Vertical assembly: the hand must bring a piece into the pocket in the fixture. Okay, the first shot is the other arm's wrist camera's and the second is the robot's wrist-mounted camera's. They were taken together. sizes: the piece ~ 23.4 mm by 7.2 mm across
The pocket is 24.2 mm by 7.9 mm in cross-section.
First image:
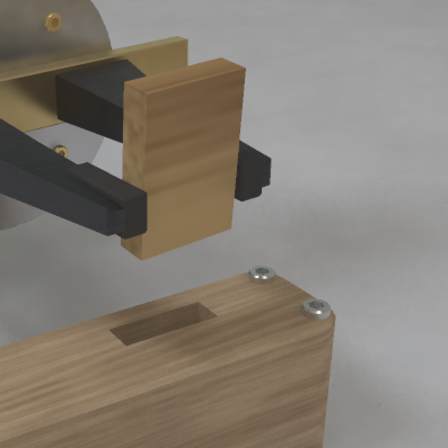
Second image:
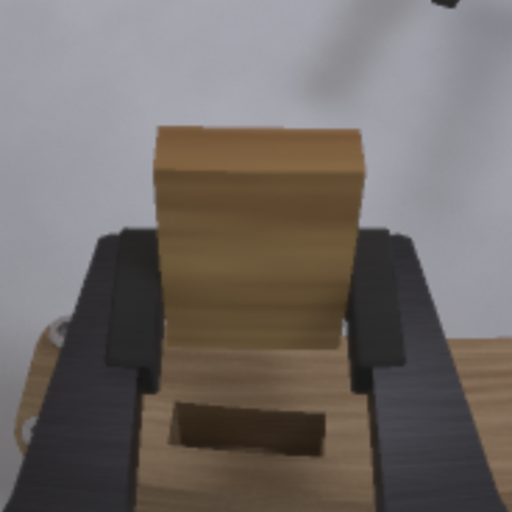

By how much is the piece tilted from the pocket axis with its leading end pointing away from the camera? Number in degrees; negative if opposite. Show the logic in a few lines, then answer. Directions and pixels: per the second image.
If it were straight, the piece would be seen about 30° from end-on
It's seen about 35° from end-on
Its upper end leans 35 - 30 = 5° away from the camera, so its leading end points towards the camera
Final answer: -5
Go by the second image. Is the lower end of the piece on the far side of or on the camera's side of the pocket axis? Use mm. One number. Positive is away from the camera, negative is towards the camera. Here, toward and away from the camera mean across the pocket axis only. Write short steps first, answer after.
The second image: leading end at (253, 328), pocket at (247, 430)
The first image: leading end at (176, 237), pocket at (163, 323)
Let g be the gap along the axis, d the offset away from the second image's camera, and s the offset to the right in the second image
s ≈ 1.1 mm
In the second image it looks 14.6 mm out along the axis: 0.39 g + 0.92 d - 0.01 s = 14.6
In the first image it looks 17.9 mm out along the axis: 0.86 g - 0.4 d - 0.32 s = 17.9
Solving: g = 23.9 mm, d = 5.8 mm
Final answer: 5.8
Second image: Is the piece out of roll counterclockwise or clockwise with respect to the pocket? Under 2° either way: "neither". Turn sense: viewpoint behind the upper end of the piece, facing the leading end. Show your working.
Across its leading end, its midline runs from (169, 326) to (337, 328)
Matched to the pocket, that would run from (170, 320) to (337, 333)
So it's rolled about 5° counterclockwise
Final answer: Counterclockwise
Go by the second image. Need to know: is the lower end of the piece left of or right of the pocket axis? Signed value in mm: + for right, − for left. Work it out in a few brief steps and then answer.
Leading end at (253, 328), pocket at (247, 430)
Gap along the axis ≈ 24.0 mm
Pushed straight in, it lands at (253, 399)
Its miss has a component of 6.7 px right
Scale that way ≈ 6.35 px/mm
Offset = 6.7 / 6.35 = 1.1 mm
Final answer: 1.1
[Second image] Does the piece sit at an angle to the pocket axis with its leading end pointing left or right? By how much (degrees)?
1° left
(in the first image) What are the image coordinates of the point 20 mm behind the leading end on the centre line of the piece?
(181, 149)
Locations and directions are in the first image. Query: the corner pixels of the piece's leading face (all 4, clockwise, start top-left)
(120, 245), (209, 215), (231, 228), (141, 261)
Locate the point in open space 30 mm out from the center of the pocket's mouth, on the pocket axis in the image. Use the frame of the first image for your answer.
(164, 200)
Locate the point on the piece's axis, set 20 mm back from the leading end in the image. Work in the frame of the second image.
(256, 238)
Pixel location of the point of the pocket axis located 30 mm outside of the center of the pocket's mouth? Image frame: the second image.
(245, 343)
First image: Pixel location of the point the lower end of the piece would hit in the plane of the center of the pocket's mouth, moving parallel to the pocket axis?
(175, 335)
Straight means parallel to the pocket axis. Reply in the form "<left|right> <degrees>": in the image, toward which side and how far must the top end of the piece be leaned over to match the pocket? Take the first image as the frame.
left 2
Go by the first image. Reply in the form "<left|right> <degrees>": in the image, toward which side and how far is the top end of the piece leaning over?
right 2
